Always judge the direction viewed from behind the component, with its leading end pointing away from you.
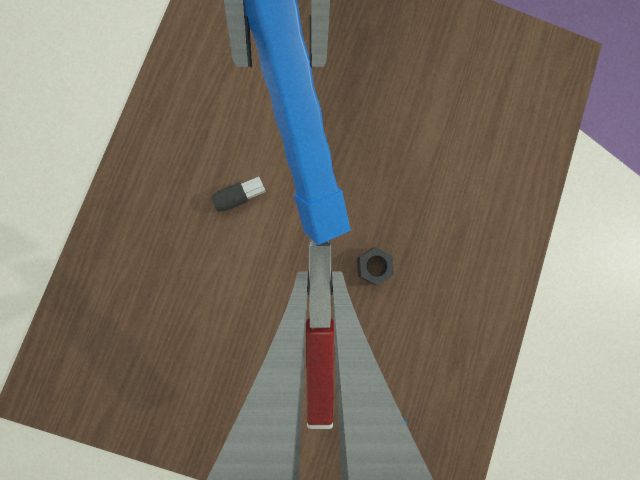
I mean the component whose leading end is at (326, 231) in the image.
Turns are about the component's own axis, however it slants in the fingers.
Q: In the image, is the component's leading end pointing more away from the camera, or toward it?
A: Away
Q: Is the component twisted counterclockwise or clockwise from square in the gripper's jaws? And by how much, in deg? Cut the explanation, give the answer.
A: 25.4° counterclockwise
